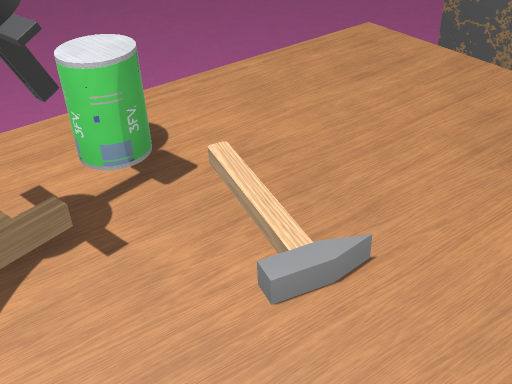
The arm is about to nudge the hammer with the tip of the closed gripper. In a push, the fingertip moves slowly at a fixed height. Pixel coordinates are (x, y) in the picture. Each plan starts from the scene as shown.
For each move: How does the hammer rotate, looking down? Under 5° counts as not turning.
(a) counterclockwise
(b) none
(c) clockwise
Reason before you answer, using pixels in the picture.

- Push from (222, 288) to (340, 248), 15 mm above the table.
Center of mass: (301, 257)
Looking along the push, its line passes 7 mm right of the center of mass.
Pushing on the right turns it counterclockwise.
Answer: a

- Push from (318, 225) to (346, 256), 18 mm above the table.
Center of mass: (301, 257)
Looking along the push, its line passes 26 mm left of the center of mass.
Pushing on the left turns it clockwise.
Answer: c

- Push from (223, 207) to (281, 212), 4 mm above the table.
Center of mass: (301, 257)
Looking along the push, its line passes 64 mm left of the center of mass.
Pushing on the left turns it clockwise.
Answer: c

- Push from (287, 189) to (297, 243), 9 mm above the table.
Center of mass: (301, 257)
The line of the push goes through the center of mass.
The fingertip meets that side 69° from head-on, so it slides along it, and the force ends up right of the center of mass.
That turns it counterclockwise.
Answer: a

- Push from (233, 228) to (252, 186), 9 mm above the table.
Center of mass: (301, 257)
Looking along the push, its line passes 61 mm left of the center of mass.
Pushing on the left turns it clockwise.
Answer: c
